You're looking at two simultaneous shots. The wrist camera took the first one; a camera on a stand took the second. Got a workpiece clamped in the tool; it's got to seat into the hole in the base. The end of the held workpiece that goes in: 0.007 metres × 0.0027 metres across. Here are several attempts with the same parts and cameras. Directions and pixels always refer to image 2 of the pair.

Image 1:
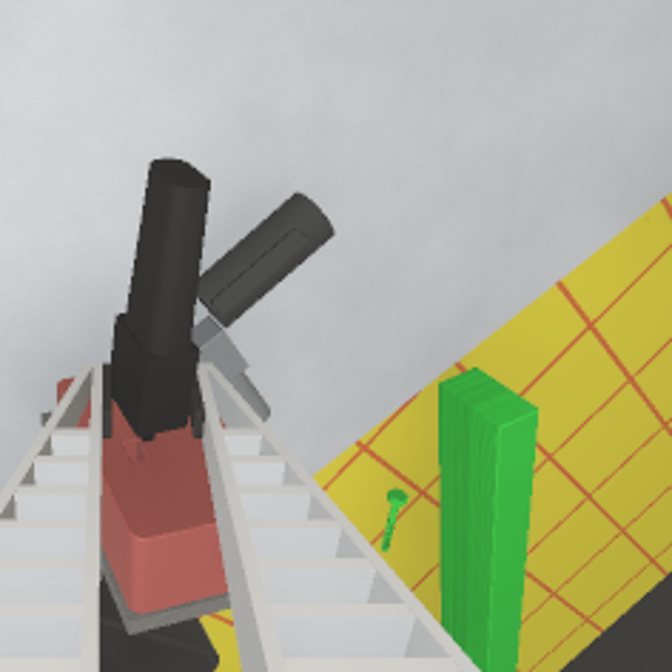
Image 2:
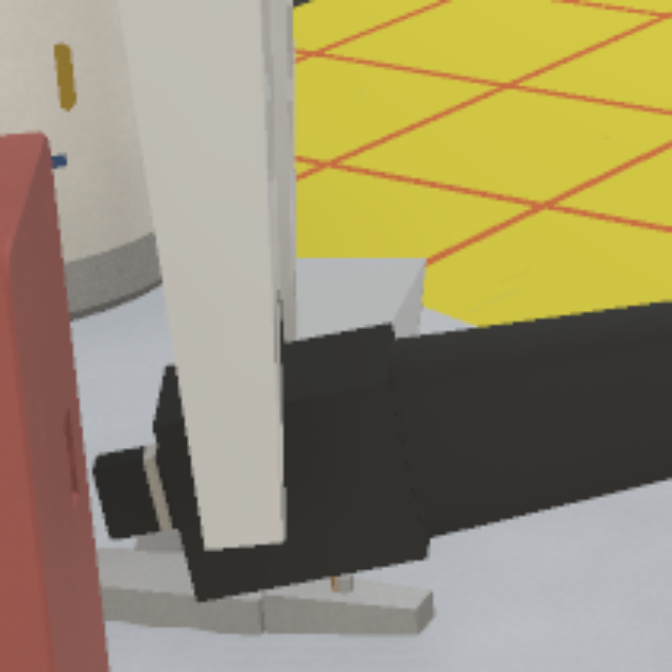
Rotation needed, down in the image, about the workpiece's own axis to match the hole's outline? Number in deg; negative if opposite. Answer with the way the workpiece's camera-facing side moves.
-4

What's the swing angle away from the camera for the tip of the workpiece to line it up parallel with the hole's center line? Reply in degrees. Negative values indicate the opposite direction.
-5

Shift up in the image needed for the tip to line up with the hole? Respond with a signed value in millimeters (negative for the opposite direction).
3.7

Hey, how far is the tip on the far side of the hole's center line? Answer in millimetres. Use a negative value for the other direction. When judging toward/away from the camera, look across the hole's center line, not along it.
-1.6

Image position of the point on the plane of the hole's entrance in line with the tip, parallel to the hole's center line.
(72, 501)

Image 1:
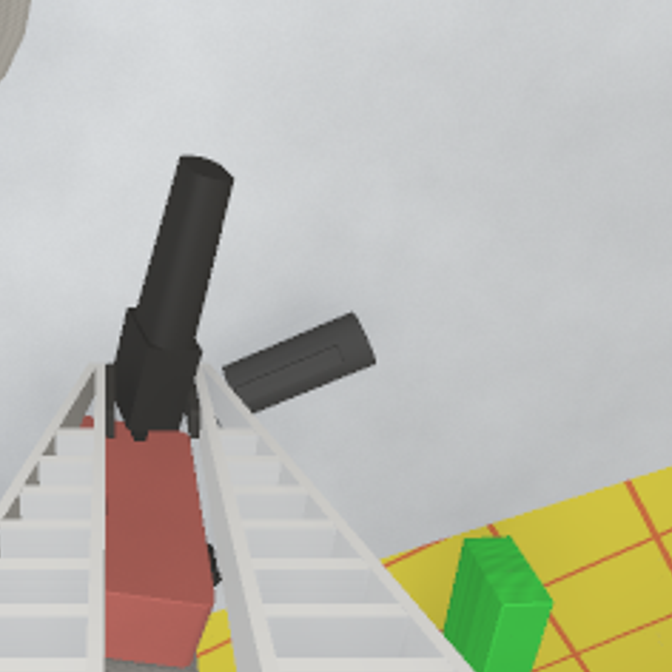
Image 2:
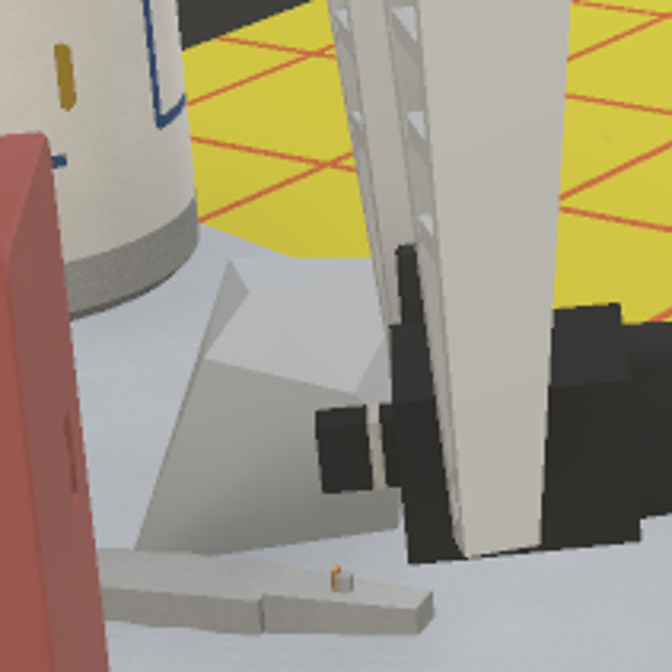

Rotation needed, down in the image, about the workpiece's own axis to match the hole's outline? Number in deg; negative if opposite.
-13

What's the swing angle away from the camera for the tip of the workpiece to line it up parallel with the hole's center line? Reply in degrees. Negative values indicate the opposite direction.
0

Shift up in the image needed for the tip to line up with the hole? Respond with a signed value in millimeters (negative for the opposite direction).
1.6

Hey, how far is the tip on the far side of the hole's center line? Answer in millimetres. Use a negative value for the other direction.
-3.6

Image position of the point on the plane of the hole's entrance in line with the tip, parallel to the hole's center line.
(67, 477)
